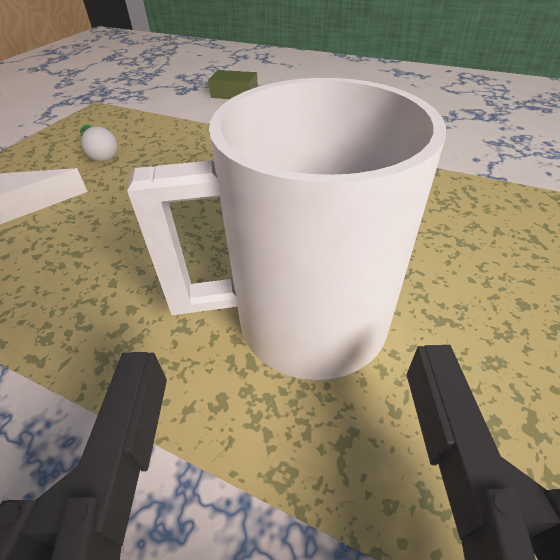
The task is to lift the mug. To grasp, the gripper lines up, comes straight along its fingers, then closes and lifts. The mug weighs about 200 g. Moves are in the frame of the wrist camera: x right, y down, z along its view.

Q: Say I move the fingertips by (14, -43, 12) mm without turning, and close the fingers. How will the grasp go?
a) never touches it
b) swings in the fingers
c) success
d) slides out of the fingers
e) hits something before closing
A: c

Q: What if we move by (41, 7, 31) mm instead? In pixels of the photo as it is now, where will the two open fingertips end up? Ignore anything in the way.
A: (289, 366) and (489, 362)

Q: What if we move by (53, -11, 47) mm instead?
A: (316, 317) and (496, 313)

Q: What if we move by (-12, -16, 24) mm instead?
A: (149, 310) and (358, 305)

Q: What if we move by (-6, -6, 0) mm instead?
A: (142, 346) and (392, 340)

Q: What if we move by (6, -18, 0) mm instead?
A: (179, 310) and (428, 303)

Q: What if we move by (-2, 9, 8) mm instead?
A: (162, 386) and (396, 380)

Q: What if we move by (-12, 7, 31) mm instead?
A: (154, 366) and (354, 361)
